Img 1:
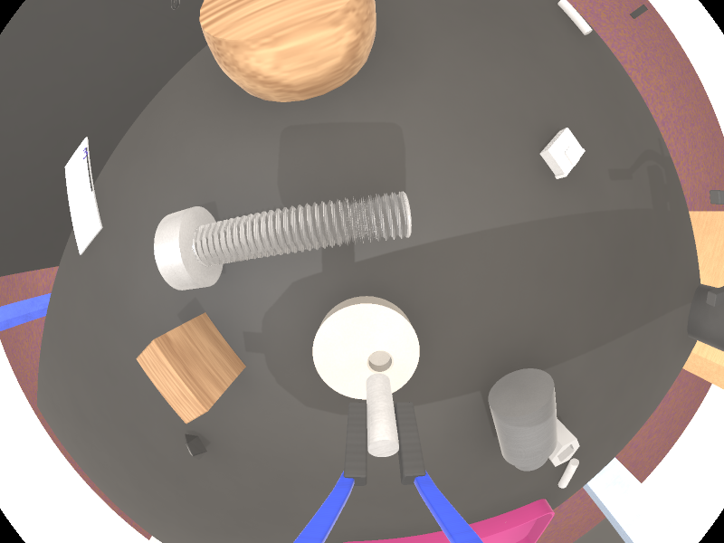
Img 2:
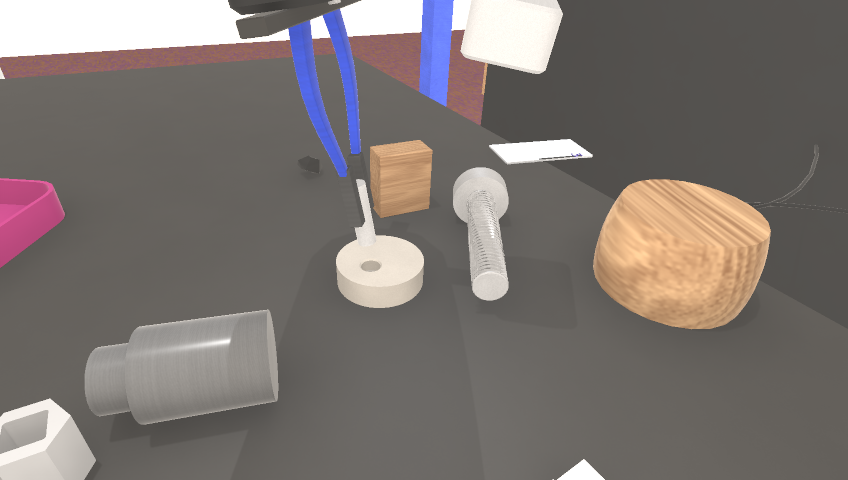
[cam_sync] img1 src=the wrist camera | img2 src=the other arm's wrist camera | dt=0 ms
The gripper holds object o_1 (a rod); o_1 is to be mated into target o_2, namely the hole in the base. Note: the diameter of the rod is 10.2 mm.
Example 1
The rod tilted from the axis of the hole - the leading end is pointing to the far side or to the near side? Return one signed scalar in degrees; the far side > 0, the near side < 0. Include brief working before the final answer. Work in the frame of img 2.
If it were straight, the rod would be seen about 56° from end-on
It's seen about 59° from end-on
Its back end leans 59 - 56 = 3° to the far side, so its leading end points to the near side
=> -3

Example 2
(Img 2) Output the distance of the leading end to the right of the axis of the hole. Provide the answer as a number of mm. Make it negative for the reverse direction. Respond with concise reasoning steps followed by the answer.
Leading end at (367, 241), hole at (370, 265)
Gap along the axis ≈ 14.5 mm
Pushed straight in, it lands at (367, 262)
Its miss has a component of 3.0 px left
Scale that way ≈ 1.78 px/mm
Offset = 3.0 / 1.78 = 1.7 mm
=> -1.7

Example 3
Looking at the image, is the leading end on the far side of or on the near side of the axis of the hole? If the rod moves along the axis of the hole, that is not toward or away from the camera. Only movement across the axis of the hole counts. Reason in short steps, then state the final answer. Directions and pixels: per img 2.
Img 2: leading end at (367, 241), hole at (370, 265)
Img 1: leading end at (378, 382), hole at (380, 362)
Let g be the gap along the axis, d the offset away from img 2's camera, and s the offset to the right in img 2
s ≈ -1.7 mm
In img 2 it looks 13.0 mm out along the axis: 0.81 g + 0.59 d = 13.0
In img 1 it looks -2.0 mm across the axis (right is positive): -0.99 d - 0.14 s = -2.0
Solving: g = 14.4 mm, d = 2.3 mm
=> Far side
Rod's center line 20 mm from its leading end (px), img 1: (380, 416)
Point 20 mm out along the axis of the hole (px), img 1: (383, 384)
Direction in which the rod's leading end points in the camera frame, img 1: [0.00, -0.28, 0.96]
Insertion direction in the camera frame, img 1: [0.00, -0.13, 0.99]
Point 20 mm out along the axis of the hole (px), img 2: (370, 235)
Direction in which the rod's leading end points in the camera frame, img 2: [0.11, 0.84, 0.53]
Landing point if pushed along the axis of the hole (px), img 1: (376, 366)
